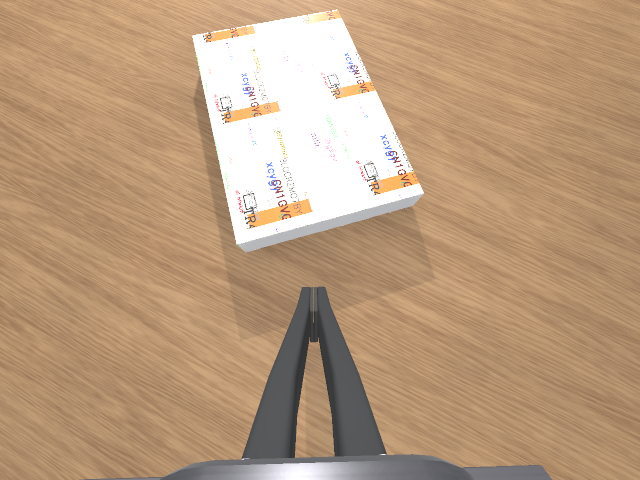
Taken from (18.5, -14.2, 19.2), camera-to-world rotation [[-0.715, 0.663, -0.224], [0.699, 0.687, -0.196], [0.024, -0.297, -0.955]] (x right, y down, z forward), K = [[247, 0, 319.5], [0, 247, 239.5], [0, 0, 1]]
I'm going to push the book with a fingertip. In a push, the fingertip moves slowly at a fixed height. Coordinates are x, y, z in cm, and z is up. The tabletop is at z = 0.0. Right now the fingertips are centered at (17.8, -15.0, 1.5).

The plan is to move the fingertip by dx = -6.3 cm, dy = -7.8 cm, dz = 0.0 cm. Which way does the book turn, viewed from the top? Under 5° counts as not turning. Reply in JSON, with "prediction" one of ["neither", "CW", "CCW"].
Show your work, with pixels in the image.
The push goes from (313, 301) to (303, 175).
In the image, it goes mostly up.
The center of mass is at (296, 116).
The push's line passes through the center of mass.
Pushing up, through the center of mass, slides it with almost no turn.
Answer: {"prediction": "neither"}
